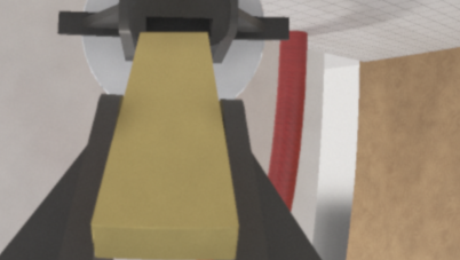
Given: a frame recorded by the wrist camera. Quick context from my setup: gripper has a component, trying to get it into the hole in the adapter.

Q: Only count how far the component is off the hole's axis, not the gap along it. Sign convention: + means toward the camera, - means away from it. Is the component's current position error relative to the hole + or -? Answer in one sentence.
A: The error is -.

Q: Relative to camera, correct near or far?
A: Near

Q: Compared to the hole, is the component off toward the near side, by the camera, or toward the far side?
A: Toward the far side, 1 mm.

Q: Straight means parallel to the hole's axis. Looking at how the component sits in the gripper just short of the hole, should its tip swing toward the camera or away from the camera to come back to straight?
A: Its tip should swing 20° toward the camera.

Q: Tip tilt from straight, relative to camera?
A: 20° away from the camera.

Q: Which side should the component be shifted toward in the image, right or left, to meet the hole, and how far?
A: Right, 2 mm

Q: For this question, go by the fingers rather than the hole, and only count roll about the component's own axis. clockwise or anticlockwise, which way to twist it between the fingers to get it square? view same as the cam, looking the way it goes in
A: clockwise

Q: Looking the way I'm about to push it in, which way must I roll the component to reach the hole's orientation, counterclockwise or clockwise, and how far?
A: Clockwise, 2°.

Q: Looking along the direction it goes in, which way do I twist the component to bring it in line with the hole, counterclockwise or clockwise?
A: Twist it 2° clockwise.

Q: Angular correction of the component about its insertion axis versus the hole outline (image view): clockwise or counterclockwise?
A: clockwise
